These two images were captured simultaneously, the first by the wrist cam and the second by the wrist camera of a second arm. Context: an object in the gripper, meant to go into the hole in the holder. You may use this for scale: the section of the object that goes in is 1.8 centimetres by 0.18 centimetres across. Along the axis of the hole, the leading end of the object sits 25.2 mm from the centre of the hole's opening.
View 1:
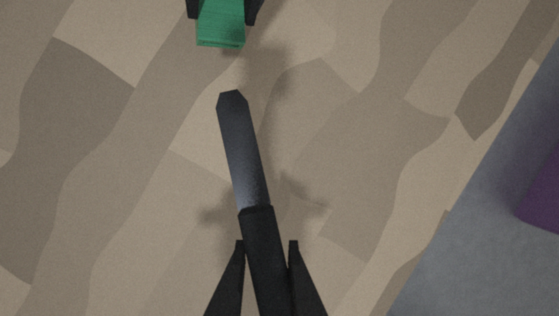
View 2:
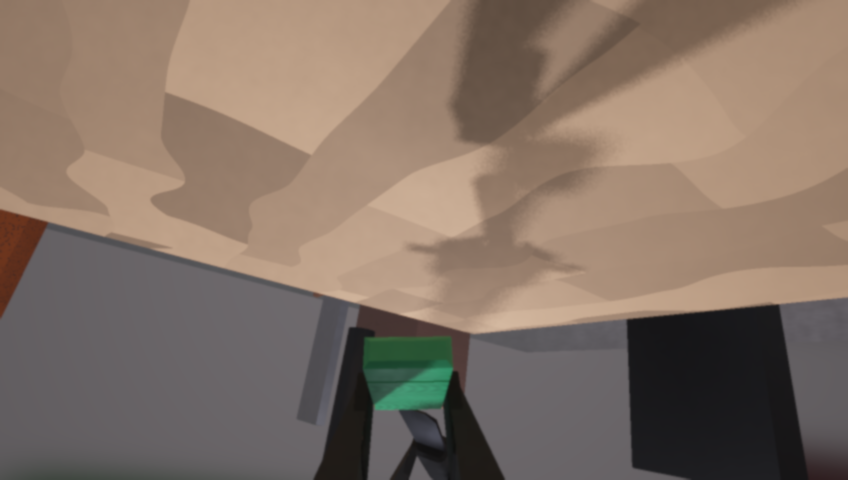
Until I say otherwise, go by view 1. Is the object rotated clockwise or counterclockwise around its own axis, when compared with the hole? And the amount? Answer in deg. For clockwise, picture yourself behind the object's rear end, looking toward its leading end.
counterclockwise, 20 degrees
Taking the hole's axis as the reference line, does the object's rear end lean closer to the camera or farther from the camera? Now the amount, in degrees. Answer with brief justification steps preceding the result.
If it were straight, the object would be seen about 76° from end-on
It's seen about 74° from end-on
Its rear end leans 76 - 74 = 2° closer to the camera, so its leading end points farther from the camera
Final answer: closer, 2 degrees
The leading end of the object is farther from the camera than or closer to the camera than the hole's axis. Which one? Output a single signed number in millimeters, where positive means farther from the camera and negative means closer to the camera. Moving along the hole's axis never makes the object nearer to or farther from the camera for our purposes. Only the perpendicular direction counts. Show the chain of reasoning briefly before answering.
View 1: leading end at [228, 90], hole at [221, 44]
View 2: leading end at [415, 409], hole at [408, 397]
Let g be the gap along the axis, d the offset away from view 1's camera, and s the offset to the right in view 1
s ≈ 2.8 mm
In view 1 it looks 23.8 mm out along the axis: 0.93 g + 0.37 d = 23.8
In view 2 it looks 5.3 mm out along the axis: 0.22 g - 0.95 d + 0.22 s = 5.3
Solving: g = 25.2 mm, d = 0.9 mm
Final answer: +0.9
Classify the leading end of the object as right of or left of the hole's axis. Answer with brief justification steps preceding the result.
Leading end at [228, 90], hole at [221, 44]
Gap along the axis ≈ 25.2 mm
Pushed straight in, it lands at [226, 45]
Its miss has a component of 5.2 px right
Scale that way ≈ 1.85 px/mm
Offset = 5.2 / 1.85 = 2.8 mm
Final answer: right
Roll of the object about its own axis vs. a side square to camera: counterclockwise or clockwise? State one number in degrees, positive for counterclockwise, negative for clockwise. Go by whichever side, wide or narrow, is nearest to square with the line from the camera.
+4
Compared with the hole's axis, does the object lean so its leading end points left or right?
left
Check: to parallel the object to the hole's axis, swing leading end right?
yes
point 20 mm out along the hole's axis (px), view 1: [222, 81]
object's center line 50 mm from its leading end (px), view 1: [248, 179]
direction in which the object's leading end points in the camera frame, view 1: [-0.23, -0.97, 0.05]
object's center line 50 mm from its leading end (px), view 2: [428, 438]
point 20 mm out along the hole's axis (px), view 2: [408, 408]
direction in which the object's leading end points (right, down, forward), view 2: [-0.13, -0.61, -0.78]
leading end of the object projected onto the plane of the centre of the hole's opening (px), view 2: [415, 396]
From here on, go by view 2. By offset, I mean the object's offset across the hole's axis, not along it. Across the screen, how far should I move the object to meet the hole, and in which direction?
2.9 mm to the left
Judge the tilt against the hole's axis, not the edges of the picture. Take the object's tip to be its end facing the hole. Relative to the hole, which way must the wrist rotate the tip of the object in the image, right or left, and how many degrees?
Right, 9 degrees
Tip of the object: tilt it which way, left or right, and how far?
9° to the right
